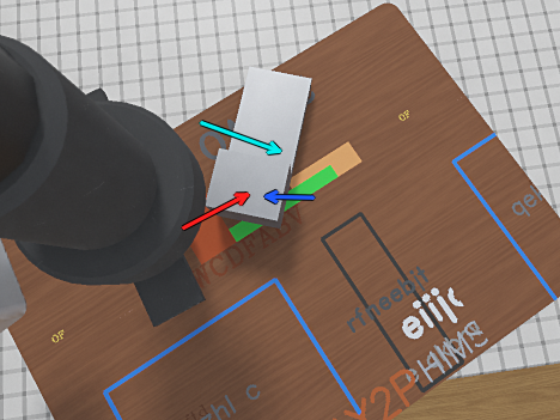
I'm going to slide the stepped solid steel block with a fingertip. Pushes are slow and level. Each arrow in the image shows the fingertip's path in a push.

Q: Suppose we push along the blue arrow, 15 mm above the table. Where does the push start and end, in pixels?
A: From (312, 197) to (266, 196)

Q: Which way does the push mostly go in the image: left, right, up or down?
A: left

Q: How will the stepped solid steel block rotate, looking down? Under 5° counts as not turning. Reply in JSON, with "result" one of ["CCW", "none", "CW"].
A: {"result": "CW"}
